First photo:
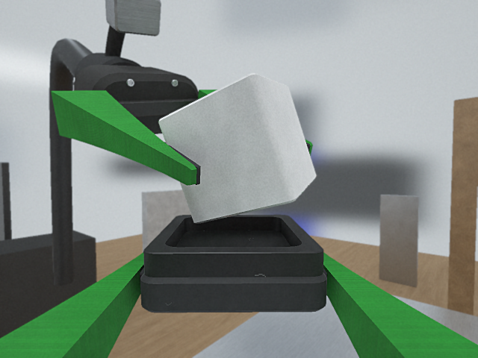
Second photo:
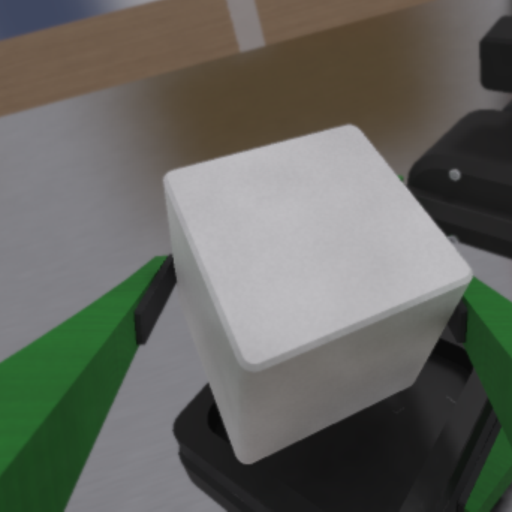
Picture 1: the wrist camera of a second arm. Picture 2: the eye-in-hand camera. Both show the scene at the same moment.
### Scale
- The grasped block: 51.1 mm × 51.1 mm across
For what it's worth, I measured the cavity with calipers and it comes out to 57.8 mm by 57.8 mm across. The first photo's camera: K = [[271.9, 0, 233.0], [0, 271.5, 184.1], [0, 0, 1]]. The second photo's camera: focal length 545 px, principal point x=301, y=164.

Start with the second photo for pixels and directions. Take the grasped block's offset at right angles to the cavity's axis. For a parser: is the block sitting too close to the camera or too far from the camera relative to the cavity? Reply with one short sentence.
It is too far from the camera.
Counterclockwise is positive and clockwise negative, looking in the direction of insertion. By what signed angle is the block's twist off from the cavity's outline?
-28°
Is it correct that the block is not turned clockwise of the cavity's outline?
No
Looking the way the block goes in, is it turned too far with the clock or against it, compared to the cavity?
With it
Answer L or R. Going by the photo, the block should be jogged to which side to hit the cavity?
R
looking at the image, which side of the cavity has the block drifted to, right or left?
left
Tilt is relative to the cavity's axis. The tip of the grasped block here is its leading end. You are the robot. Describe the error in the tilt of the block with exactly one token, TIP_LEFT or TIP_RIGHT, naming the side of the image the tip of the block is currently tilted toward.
TIP_LEFT
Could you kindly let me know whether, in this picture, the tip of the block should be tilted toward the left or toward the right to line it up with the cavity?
The tip should be tilted toward the right.
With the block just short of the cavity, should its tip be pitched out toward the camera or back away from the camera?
Out toward the camera
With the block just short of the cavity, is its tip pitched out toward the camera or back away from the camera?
Back away from the camera
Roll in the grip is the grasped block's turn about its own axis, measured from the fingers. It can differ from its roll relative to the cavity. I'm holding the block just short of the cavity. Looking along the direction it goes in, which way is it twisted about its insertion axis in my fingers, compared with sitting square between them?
Counterclockwise
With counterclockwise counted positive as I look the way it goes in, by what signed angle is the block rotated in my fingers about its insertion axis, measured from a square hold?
26°
